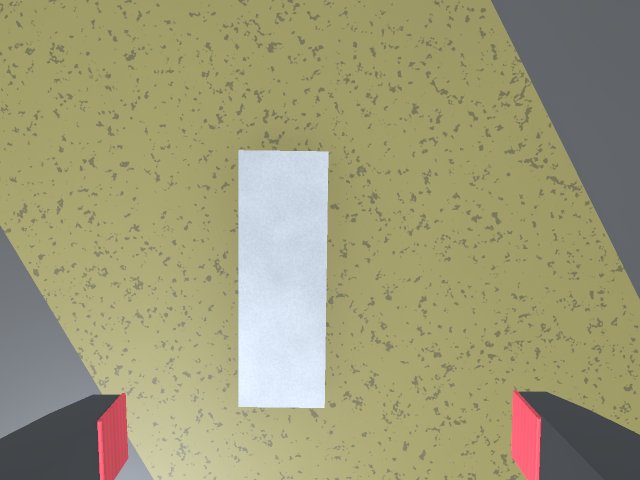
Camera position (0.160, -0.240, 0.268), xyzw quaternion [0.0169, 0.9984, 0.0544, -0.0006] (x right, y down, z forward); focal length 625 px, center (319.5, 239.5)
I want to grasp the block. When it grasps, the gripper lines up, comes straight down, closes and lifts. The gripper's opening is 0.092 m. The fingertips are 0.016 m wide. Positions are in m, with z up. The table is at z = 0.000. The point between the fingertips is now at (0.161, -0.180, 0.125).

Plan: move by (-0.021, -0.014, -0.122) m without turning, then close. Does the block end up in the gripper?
No.

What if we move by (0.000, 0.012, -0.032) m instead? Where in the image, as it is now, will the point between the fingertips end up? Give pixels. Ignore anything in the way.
(320, 418)

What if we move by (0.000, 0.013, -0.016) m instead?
(320, 446)
